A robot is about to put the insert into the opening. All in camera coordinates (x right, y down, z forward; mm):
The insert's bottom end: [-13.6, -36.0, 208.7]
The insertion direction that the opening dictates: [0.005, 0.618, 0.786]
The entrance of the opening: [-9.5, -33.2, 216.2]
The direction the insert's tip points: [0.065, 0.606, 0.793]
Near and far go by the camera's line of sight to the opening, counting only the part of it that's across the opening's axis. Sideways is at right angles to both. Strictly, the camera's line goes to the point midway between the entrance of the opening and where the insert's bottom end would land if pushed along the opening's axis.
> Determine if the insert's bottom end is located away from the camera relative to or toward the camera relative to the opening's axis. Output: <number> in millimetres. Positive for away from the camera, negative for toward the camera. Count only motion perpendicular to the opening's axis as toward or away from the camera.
-2.1
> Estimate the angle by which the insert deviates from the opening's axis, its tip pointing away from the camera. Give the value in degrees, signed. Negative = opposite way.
0
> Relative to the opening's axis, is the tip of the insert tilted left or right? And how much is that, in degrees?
Right, 3 degrees
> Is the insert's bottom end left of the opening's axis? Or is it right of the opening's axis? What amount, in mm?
Left, 4.3 mm
